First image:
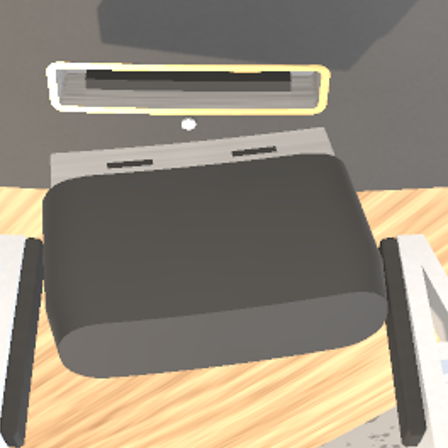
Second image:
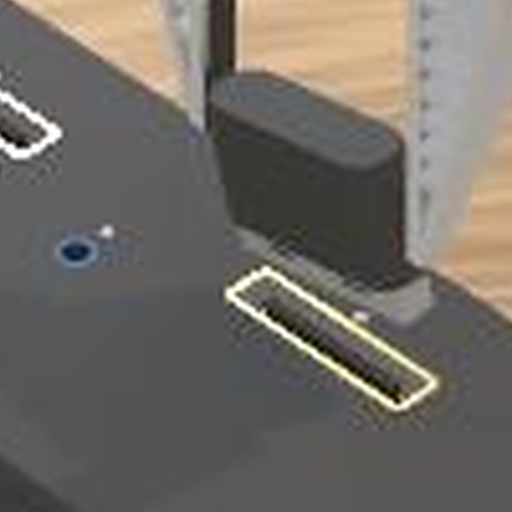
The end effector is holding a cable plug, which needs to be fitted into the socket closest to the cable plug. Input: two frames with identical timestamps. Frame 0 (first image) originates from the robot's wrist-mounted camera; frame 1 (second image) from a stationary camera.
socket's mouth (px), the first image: (188, 90)
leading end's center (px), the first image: (189, 158)
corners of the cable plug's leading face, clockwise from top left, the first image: (49, 152), (324, 125), (321, 160), (55, 187)
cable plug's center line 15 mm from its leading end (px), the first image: (207, 246)
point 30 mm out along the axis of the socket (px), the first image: (184, 272)
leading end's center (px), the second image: (336, 275)
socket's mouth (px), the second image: (330, 338)
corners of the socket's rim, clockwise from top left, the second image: (231, 294), (265, 273), (432, 382), (398, 405)
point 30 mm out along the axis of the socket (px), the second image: (328, 180)
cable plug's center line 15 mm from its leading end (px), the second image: (320, 193)
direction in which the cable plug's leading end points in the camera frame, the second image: [0.14, 0.72, 0.68]
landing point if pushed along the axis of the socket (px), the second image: (337, 331)
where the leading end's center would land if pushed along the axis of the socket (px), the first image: (190, 99)
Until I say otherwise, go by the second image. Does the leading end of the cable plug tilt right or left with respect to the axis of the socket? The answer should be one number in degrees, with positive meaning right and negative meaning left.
9
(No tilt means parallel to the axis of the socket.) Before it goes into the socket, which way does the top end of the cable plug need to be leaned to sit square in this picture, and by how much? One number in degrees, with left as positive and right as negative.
-9°
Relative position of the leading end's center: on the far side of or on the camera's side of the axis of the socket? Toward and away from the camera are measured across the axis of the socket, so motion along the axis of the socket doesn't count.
far side
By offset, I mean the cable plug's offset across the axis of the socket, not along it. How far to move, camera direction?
1.5 mm toward the camera.
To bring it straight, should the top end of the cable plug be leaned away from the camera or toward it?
Lean it 4 degrees toward the camera.
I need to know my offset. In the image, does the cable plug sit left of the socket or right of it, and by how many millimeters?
Right of it, 1.0 mm
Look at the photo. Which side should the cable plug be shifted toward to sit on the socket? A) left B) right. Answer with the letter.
A
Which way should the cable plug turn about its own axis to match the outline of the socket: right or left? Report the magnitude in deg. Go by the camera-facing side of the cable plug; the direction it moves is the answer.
0°
